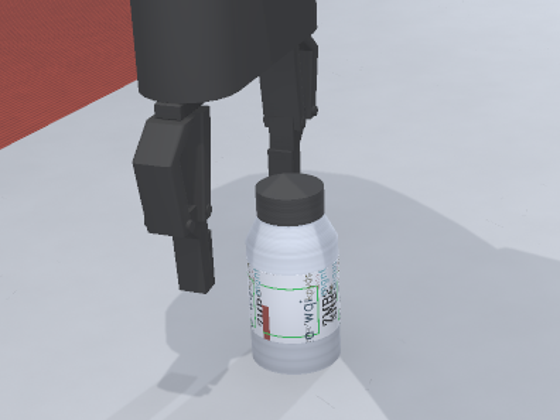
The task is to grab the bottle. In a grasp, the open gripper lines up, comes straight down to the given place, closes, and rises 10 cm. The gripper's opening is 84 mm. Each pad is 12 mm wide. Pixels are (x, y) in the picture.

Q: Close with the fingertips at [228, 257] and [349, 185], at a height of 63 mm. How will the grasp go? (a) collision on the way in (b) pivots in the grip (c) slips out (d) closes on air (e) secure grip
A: e
